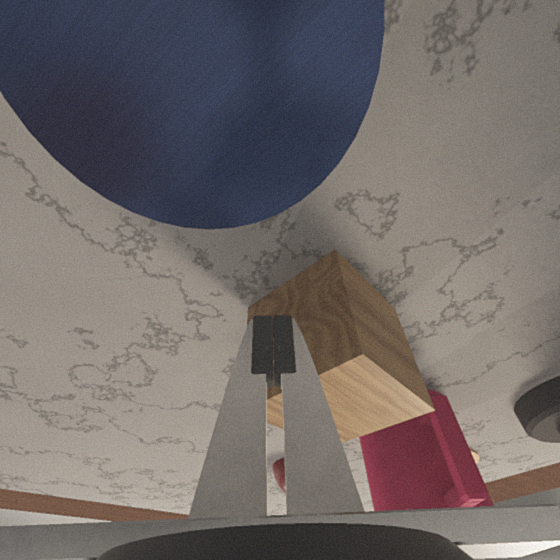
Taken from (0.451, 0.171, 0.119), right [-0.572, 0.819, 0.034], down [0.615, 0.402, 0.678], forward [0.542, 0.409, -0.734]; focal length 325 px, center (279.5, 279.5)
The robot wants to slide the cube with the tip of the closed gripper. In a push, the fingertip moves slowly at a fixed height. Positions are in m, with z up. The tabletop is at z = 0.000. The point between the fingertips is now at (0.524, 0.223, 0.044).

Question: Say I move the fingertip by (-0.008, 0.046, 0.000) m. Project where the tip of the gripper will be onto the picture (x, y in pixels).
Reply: (379, 351)

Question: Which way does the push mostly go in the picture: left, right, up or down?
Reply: right

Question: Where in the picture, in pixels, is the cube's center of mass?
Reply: (330, 352)

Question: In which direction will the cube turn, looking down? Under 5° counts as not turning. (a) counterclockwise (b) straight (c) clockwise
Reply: c
